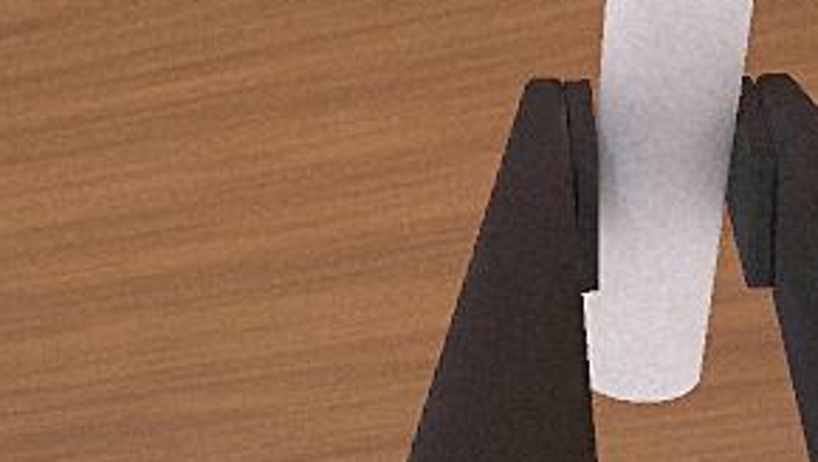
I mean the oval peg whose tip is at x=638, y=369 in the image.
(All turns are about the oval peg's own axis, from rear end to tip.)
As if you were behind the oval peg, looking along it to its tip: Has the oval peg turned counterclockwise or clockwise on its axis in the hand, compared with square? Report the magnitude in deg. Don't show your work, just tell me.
4 deg clockwise

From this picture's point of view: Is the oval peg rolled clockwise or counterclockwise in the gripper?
Clockwise
